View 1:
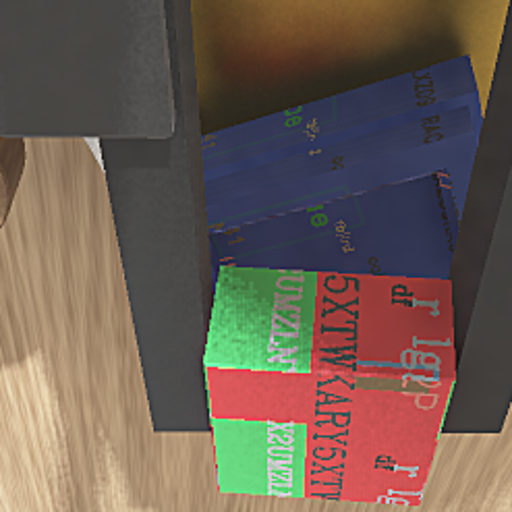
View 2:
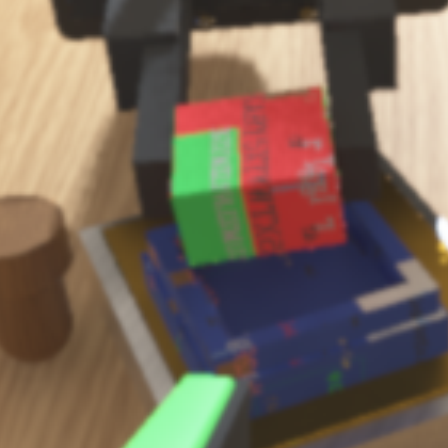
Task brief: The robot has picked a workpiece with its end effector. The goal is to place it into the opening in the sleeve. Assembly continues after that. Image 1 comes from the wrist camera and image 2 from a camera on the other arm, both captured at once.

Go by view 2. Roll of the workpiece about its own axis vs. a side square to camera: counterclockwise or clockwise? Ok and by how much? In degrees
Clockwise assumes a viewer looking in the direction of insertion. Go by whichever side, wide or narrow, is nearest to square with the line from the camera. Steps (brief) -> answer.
Across its leading end, its midline runs from x=192, y=217 to x=338, y=196
Square to the camera, that would run from x=193, y=222 to x=337, y=191
So it's rolled about 6° clockwise
Answer: clockwise, 6°
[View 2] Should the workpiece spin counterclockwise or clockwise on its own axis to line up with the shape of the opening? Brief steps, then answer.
Across its leading end, its midline runs from x=192, y=217 to x=338, y=196
Matched to the opening, that would run from x=196, y=232 to x=332, y=182
So it's rolled about 19° clockwise
Answer: counterclockwise
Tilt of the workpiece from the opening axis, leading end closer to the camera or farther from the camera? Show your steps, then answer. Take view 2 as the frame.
If it were straight, the workpiece would be seen about 56° from end-on
It's seen about 53° from end-on
Its back end leans 56 - 53 = 3° closer to the camera, so its leading end points farther from the camera
Answer: farther
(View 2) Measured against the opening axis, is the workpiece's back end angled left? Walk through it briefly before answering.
Leading end at x=265, y=207
20 mm back along its center line: x=251, y=143
If it were straight, that would be at x=257, y=139
The difference has a component of 5.9 px left
At about 4.07 px/mm, that's 5.9 / 4.07 = 1.4 mm
Its back end leans asin(1.4 / 20) = 4° that way, so its leading end points right
Answer: yes
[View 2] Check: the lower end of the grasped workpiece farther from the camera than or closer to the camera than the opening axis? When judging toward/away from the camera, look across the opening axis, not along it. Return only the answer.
farther
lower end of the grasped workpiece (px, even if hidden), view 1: x=329, y=346
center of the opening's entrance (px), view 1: x=345, y=302
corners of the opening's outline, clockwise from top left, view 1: x=196, y=243, x=438, y=178, x=476, y=353, x=275, y=396
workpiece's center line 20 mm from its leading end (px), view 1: x=323, y=434
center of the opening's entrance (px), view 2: x=286, y=258
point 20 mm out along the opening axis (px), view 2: x=279, y=195
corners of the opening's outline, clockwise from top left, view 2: x=177, y=238, x=332, y=193, x=401, y=280, x=232, y=333
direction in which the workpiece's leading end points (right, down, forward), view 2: [0.11, 0.76, 0.65]
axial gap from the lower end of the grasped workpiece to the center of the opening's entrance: 15.1 mm
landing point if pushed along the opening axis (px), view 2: x=271, y=254
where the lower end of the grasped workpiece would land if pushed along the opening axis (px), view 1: x=327, y=291
